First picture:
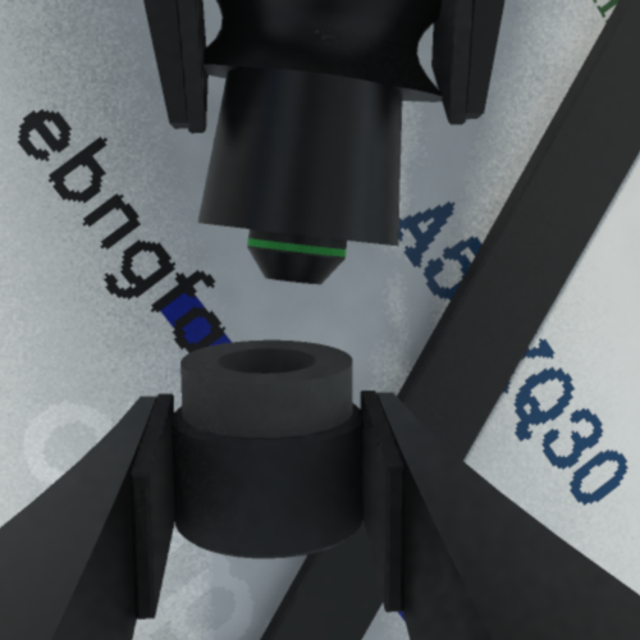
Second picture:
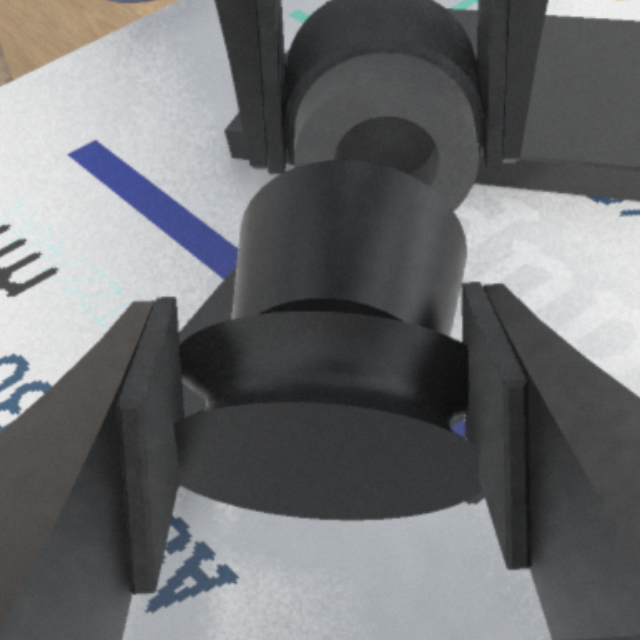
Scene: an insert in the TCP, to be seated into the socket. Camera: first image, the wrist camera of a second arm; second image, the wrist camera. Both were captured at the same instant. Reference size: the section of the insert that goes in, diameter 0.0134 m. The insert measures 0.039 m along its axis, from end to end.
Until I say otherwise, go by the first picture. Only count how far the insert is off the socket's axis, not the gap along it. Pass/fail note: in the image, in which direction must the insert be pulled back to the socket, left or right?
Left

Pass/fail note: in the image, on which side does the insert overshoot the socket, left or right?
Right

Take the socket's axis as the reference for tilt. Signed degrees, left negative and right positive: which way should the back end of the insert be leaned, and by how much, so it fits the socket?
-7°

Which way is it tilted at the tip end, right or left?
left

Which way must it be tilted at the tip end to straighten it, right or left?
right

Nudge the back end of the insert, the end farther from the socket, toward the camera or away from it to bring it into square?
Toward the camera

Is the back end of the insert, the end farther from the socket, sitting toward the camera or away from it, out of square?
Away from it

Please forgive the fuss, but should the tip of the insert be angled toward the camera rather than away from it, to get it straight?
No
